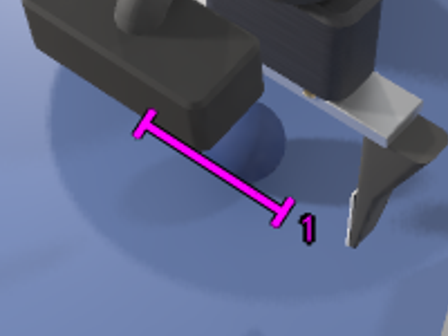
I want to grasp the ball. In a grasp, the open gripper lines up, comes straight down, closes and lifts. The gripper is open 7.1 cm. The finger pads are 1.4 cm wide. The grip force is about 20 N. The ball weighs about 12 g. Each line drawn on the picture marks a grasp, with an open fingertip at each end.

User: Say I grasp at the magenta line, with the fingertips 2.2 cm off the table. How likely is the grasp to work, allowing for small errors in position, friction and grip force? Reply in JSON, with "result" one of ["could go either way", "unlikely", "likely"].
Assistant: {"result": "unlikely"}
